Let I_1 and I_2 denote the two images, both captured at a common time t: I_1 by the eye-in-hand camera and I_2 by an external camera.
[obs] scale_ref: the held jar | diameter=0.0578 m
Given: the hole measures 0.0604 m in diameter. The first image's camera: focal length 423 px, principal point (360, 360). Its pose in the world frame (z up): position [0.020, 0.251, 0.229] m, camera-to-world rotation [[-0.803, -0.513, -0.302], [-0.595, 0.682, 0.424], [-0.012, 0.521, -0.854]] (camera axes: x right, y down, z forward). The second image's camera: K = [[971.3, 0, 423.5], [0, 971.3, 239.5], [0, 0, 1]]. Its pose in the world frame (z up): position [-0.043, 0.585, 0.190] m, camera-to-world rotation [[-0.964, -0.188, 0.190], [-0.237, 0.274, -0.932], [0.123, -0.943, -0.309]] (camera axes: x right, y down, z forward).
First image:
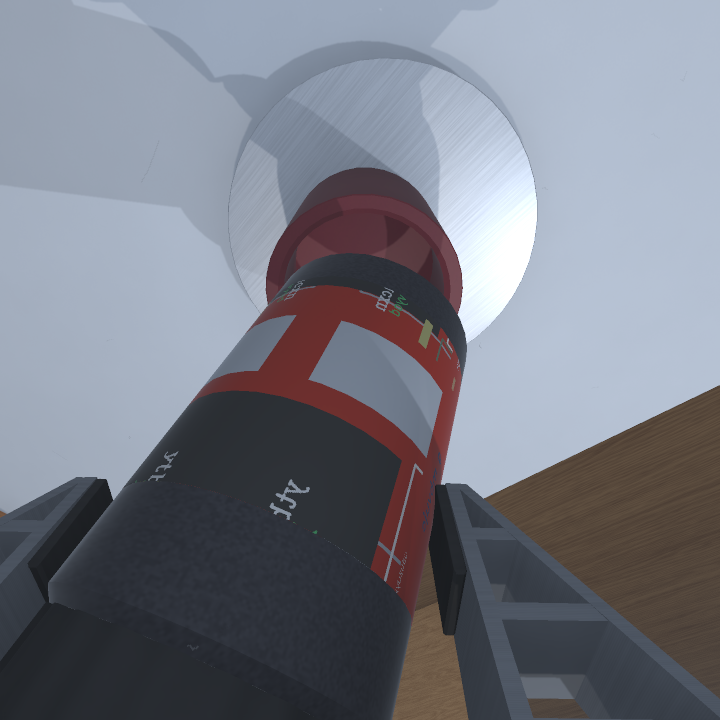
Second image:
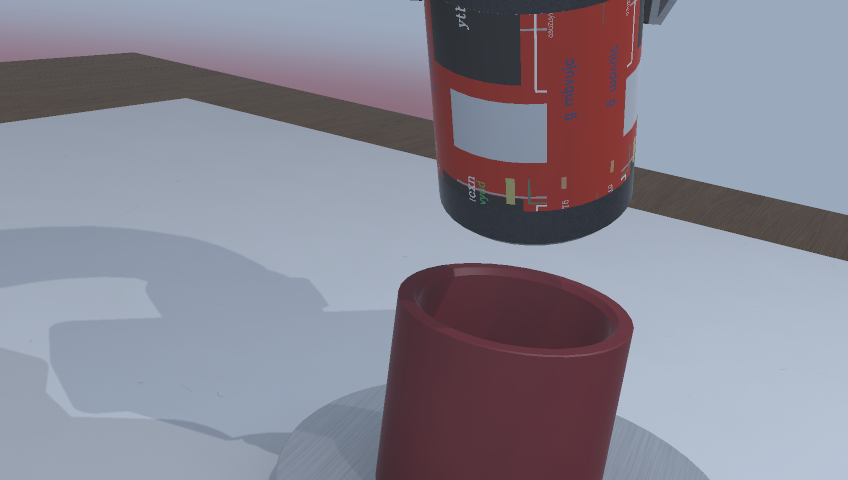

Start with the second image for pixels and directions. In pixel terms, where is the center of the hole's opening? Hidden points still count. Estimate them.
(515, 304)

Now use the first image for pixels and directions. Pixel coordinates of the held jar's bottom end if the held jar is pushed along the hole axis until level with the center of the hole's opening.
(368, 291)

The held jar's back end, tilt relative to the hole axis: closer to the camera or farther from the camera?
farther

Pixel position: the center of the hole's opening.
(363, 297)

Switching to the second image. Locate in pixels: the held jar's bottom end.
(535, 192)

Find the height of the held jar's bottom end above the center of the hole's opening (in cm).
3.56 cm

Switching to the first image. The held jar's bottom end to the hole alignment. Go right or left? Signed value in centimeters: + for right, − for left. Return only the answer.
-0.18

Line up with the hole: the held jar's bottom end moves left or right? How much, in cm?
left, 0.18 cm

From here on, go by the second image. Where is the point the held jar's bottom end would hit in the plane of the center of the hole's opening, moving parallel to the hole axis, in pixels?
(517, 301)

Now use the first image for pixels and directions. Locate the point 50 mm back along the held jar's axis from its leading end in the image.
(302, 480)

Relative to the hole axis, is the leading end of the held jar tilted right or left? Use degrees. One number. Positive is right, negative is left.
17.4

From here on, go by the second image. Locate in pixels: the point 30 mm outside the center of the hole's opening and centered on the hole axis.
(530, 212)

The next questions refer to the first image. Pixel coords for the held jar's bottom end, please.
(369, 337)

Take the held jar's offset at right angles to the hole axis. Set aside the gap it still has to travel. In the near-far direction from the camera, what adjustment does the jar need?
Move it farther from the camera.

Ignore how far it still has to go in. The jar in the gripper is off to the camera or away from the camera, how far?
To the camera, 2.3 mm.

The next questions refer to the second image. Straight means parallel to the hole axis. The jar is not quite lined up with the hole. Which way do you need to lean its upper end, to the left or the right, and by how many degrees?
To the right, 8.3°
